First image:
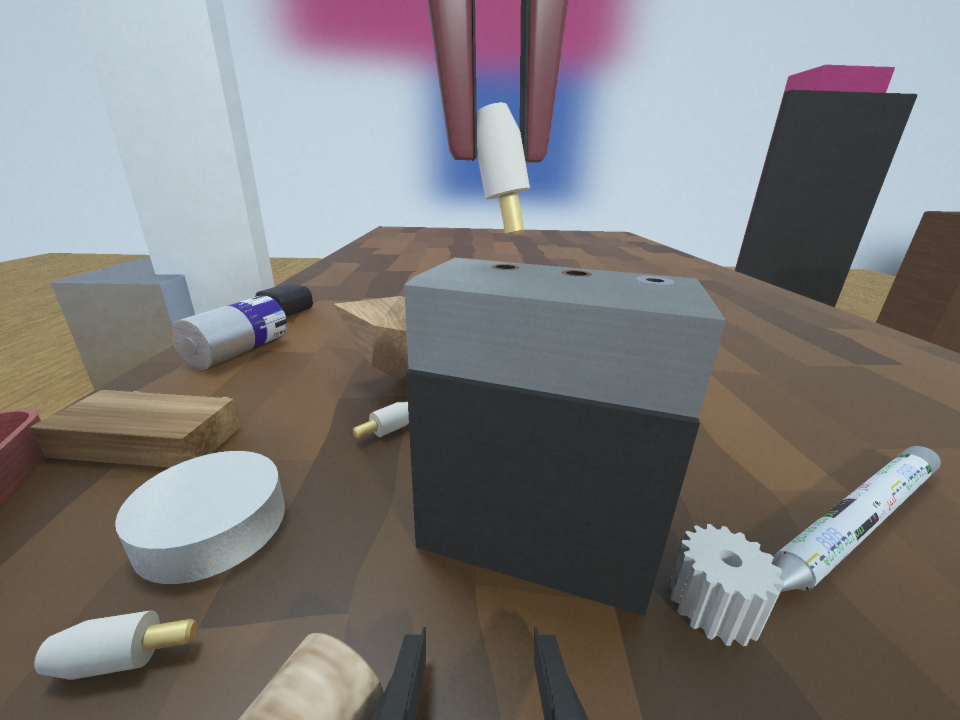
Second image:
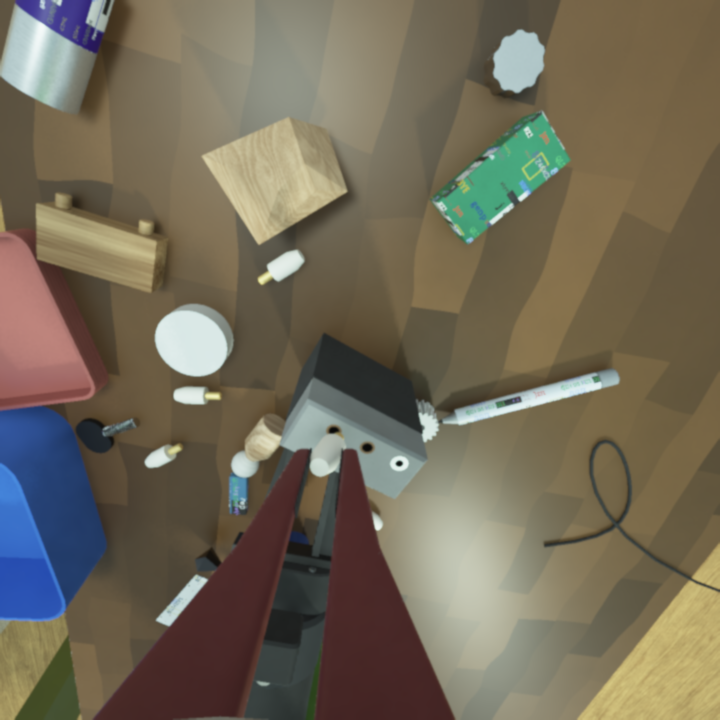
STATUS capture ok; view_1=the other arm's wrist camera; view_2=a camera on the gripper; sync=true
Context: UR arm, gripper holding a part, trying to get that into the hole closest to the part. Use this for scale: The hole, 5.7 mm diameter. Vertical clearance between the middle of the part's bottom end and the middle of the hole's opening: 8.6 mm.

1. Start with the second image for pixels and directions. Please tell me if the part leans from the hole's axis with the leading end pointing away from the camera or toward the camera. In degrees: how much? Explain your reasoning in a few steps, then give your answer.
Leading end at [338, 437]
30 mm back along its center line: [320, 465]
If it were straight, that would be at [334, 478]
The difference has a component of 10.4 px toward the camera
At about 1.88 px/mm, that's 10.4 / 1.88 = 5.5 mm
Its back end leans asin(5.5 / 30) = 11° that way, so its leading end points away from the camera
Final answer: away, 11°

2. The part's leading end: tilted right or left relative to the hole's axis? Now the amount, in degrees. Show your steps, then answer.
Leading end at [338, 437]
30 mm back along its center line: [320, 465]
If it were straight, that would be at [334, 478]
The difference has a component of 15.3 px left
At about 2.38 px/mm, that's 15.3 / 2.38 = 6.4 mm
Its back end leans asin(6.4 / 30) = 12° that way, so its leading end points right
Final answer: right, 12°

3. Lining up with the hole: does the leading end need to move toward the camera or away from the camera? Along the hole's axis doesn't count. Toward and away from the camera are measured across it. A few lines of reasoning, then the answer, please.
The second image: leading end at [338, 437], hole at [333, 431]
The first image: leading end at [515, 234], hole at [505, 266]
Let g be the gap along the axis, d the offset away from the second image's camera, and s the offset to the right in the second image
s ≈ 2.8 mm
In the second image it looks 2.7 mm out along the axis: 0.57 g + 0.82 d - 0.01 s = 2.7
In the first image it looks 9.1 mm out along the axis: 0.98 g - 0.2 d + 0.04 s = 9.1
Solving: g = 8.6 mm, d = -2.7 mm
Final answer: away

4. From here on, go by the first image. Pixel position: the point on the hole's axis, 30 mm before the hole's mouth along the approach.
[511, 148]

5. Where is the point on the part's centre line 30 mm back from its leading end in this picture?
[493, 118]

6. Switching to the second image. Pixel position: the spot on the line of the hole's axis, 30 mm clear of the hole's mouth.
[329, 469]

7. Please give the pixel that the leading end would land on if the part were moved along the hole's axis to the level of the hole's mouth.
[339, 427]

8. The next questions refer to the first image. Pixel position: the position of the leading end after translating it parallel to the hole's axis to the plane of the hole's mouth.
[513, 265]

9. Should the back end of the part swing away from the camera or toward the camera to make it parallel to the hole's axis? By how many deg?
toward, 8°

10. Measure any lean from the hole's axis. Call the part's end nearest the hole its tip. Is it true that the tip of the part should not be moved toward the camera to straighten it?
Yes
